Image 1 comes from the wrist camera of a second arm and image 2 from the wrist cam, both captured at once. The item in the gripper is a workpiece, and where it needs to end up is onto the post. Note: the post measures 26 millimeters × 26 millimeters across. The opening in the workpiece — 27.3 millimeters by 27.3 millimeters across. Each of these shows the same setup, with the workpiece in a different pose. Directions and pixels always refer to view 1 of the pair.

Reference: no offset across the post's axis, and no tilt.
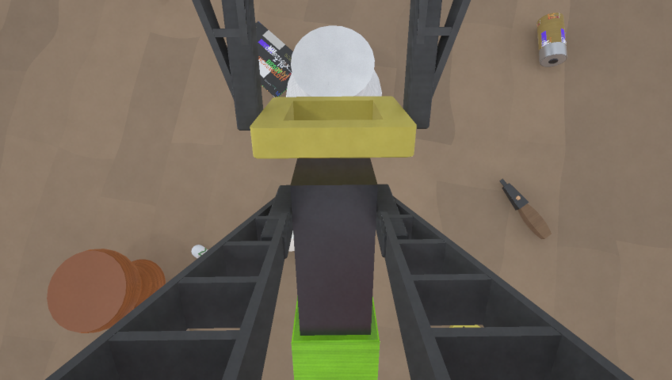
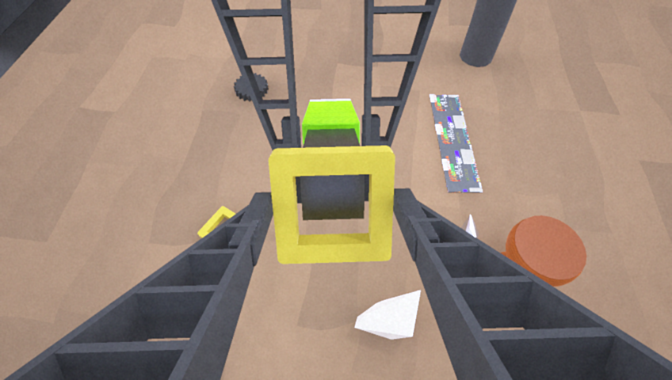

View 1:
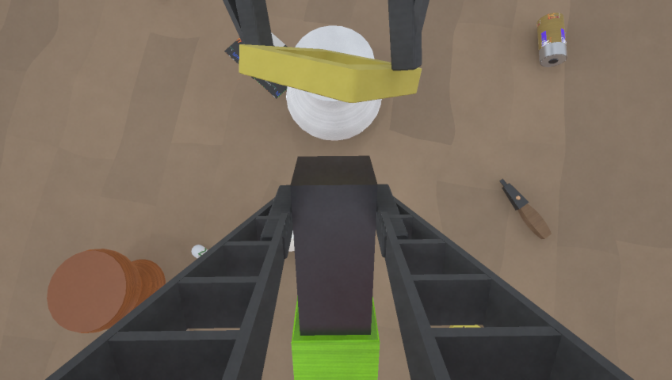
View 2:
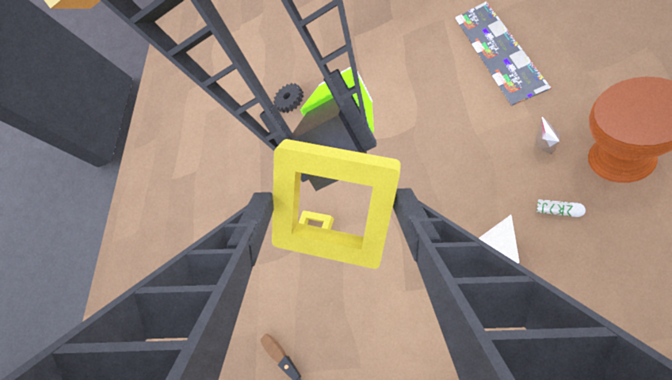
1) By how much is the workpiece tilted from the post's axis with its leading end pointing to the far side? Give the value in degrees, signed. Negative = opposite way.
0
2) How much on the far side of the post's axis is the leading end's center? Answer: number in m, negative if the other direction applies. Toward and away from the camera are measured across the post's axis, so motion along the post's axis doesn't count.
0.011
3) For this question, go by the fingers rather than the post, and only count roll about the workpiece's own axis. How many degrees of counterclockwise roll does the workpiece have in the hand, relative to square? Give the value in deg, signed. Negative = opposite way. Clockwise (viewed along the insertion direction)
-7
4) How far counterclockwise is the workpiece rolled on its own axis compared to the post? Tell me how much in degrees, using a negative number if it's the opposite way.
-36
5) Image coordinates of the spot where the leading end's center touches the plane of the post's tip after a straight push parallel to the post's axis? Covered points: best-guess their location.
[332, 158]
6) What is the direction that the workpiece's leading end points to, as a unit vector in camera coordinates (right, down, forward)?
[-0.14, 0.90, 0.41]
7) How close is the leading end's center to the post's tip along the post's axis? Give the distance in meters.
0.026 m

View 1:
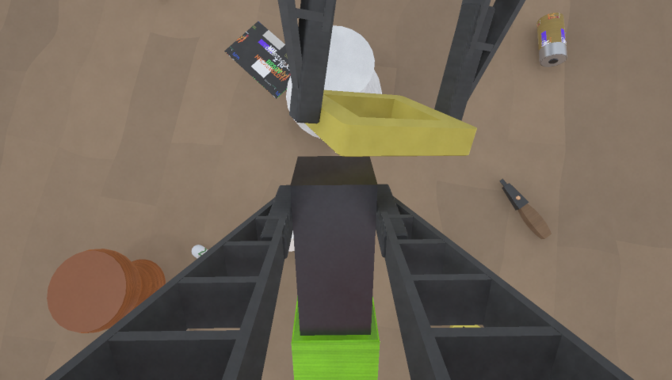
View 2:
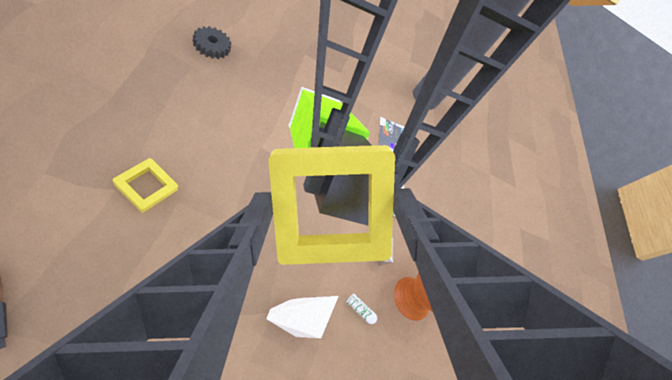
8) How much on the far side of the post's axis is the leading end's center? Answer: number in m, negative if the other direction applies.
0.003
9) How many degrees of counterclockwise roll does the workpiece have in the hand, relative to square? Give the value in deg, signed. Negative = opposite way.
0
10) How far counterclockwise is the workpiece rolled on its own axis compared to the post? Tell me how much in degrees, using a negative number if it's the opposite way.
22
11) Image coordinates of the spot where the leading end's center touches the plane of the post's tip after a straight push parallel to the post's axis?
[373, 166]
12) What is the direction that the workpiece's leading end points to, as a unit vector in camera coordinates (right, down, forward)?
[-0.14, 0.90, 0.42]
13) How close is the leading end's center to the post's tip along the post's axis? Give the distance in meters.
0.012 m
